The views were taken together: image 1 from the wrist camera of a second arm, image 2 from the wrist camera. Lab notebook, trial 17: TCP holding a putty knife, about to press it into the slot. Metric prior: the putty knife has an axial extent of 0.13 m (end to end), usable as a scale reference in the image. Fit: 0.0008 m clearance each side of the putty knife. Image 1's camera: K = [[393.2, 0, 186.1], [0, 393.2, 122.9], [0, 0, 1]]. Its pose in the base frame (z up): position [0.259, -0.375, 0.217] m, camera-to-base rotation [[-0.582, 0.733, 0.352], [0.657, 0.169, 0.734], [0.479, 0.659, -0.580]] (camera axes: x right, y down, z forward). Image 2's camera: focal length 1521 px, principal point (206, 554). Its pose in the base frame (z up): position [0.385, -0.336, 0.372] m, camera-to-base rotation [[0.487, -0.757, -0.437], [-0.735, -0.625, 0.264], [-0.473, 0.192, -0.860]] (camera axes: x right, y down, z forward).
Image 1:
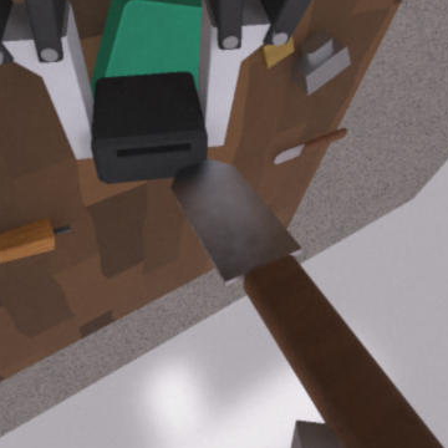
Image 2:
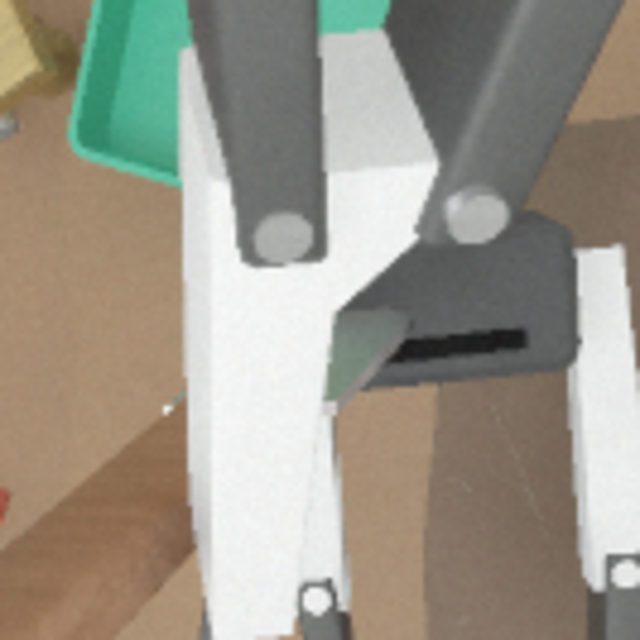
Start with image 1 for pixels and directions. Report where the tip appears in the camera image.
(193, 164)

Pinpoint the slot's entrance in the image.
(154, 150)

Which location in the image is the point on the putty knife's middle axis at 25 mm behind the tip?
(226, 211)

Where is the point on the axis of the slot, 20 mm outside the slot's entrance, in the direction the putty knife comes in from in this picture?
(158, 196)

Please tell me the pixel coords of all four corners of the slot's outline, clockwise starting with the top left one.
(116, 150), (190, 143), (190, 150), (117, 157)

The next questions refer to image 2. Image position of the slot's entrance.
(443, 347)

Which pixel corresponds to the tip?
(350, 314)

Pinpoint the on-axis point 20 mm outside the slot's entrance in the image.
(447, 365)

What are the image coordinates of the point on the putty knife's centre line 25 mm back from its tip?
(301, 360)

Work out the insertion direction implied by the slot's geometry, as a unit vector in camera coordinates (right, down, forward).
[0.11, -0.26, 0.96]

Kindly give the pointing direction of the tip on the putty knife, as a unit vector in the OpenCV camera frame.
[0.37, -0.41, 0.84]

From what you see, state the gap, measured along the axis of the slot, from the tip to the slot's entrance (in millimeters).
2.2

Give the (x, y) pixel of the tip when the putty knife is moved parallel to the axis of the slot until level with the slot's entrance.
(350, 312)

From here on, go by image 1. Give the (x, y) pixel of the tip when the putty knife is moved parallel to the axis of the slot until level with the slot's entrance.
(193, 160)

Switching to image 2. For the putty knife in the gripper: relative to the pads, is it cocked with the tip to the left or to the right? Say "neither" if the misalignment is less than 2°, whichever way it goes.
right

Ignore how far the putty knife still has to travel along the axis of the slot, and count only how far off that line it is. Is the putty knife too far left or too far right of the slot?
left

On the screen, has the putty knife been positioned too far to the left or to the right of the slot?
It has been positioned too far to the left.

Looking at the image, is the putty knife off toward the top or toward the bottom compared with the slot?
It's off toward the top of the image.

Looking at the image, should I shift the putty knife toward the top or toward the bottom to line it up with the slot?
Shift it toward the bottom of the image.

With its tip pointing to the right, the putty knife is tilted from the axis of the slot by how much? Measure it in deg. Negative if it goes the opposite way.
15

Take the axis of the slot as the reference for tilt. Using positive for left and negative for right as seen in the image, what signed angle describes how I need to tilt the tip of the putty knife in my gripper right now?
15°

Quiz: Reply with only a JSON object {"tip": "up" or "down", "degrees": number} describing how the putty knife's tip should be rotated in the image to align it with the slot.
{"tip": "down", "degrees": 10}

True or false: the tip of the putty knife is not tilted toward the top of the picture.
False

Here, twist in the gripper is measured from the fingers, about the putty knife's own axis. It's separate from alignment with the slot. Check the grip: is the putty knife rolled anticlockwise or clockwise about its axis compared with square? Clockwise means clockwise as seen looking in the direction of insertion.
anticlockwise
